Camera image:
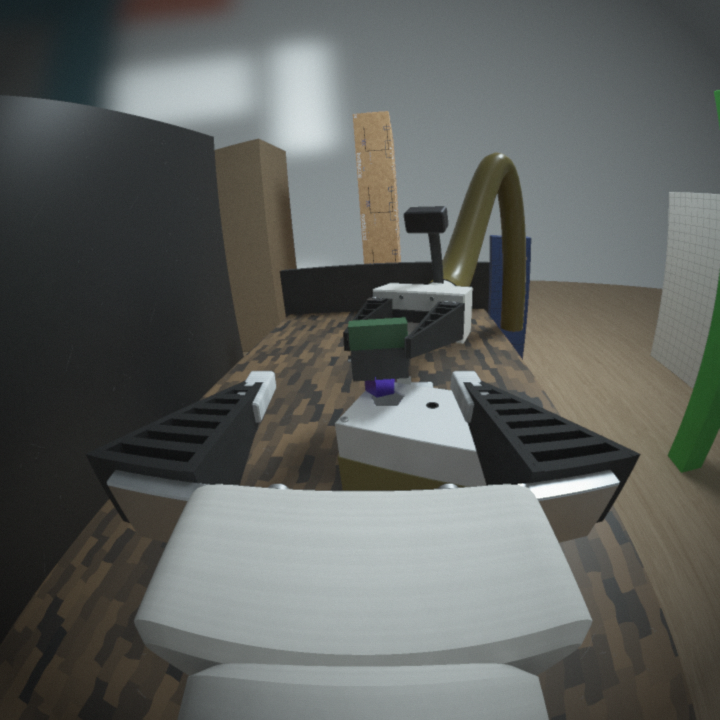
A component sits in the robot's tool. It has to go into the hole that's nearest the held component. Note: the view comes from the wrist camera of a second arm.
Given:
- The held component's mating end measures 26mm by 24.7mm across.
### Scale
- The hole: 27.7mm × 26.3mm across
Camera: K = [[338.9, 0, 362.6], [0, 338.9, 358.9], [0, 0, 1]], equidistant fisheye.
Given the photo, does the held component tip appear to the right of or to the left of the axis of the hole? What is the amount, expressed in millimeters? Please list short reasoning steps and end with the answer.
Tip at (381, 390), hole at (387, 397)
Gap along the axis ≈ 1.3 mm
Pushed straight in, it lands at (381, 391)
Its miss has a component of 5.9 px to the left
Scale that way ≈ 1.19 px/mm
Offset = 5.9 / 1.19 = 5.0 mm
So: left, 5.0 mm
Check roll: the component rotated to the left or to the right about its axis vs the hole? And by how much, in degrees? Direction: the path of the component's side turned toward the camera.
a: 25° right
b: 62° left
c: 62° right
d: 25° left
a
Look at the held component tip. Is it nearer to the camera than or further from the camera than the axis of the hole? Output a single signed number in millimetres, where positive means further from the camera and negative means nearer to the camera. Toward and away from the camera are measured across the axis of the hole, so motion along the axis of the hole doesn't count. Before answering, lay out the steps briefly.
Tip at (381, 390), hole at (387, 397)
Gap along the axis ≈ 1.3 mm
Pushed straight in, it lands at (381, 391)
Its miss has a component of 6.5 px further from the camera
Scale that way ≈ 0.59 px/mm
Offset = 6.5 / 0.59 = 11.0 mm
So: +11.0
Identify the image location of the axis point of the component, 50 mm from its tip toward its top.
(378, 335)
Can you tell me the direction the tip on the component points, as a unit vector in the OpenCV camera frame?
[0.07, 0.91, 0.40]
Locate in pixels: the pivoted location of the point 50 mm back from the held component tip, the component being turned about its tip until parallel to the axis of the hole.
(378, 335)
